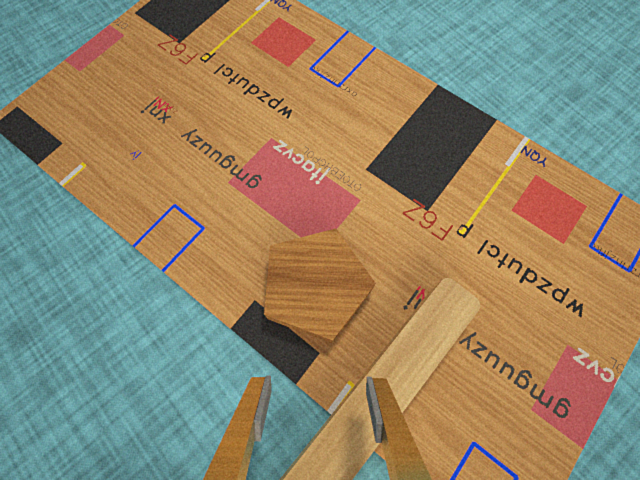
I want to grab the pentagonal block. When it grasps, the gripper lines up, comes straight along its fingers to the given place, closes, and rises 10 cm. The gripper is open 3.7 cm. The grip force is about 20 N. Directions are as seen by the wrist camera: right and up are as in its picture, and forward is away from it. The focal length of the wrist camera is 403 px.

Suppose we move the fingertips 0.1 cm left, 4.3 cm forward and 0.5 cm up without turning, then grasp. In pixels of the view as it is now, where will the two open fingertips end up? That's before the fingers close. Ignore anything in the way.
[279, 342] and [354, 343]

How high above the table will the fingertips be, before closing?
1.1 cm

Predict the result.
A finger catches its edge, and pushes it aside.

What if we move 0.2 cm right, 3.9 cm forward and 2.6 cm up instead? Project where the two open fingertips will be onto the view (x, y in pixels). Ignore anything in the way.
[285, 301] and [361, 302]

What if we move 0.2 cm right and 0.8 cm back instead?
[274, 391] and [373, 392]

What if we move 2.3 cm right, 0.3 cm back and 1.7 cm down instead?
[329, 430] and [425, 431]

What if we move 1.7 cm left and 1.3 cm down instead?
[228, 416] and [323, 417]
